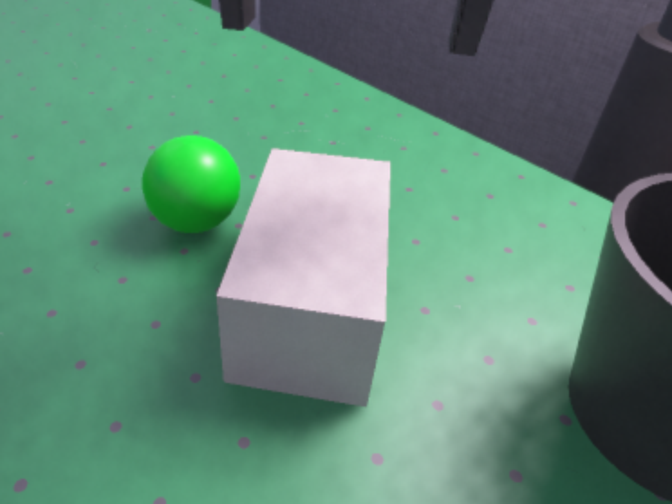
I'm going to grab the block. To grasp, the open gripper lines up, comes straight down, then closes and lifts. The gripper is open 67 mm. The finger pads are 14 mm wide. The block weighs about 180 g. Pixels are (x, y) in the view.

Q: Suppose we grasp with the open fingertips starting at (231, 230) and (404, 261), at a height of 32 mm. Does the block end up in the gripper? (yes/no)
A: yes
